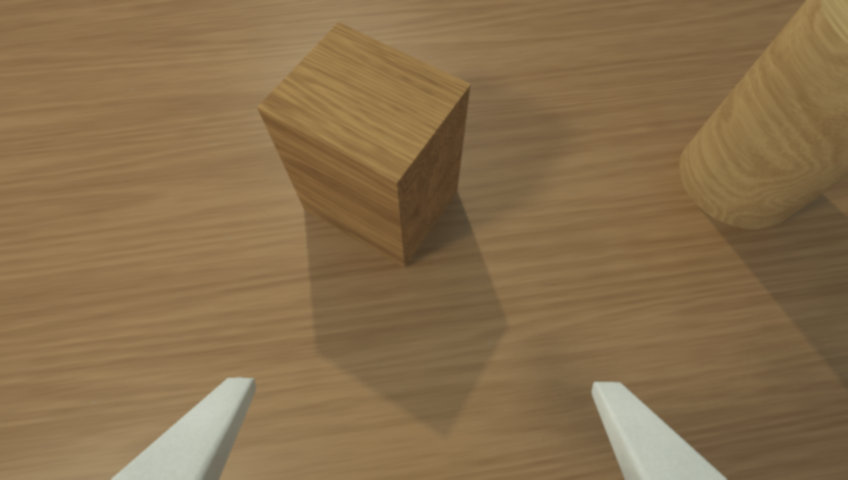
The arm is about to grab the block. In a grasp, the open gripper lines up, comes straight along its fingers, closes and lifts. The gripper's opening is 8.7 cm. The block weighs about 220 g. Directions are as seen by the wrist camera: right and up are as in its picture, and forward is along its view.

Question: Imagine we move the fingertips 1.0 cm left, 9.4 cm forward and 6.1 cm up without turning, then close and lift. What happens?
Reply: It slips out as the fingers close.

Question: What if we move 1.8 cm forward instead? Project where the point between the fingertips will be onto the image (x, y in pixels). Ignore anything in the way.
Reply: (423, 367)

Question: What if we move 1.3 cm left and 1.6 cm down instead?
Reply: (374, 447)

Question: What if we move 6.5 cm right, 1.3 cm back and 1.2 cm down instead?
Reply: (703, 451)

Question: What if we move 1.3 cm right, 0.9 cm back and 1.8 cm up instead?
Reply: (479, 321)

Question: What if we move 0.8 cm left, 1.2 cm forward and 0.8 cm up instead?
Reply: (396, 345)

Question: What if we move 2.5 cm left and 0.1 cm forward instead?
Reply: (328, 384)

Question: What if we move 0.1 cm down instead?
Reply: (423, 388)
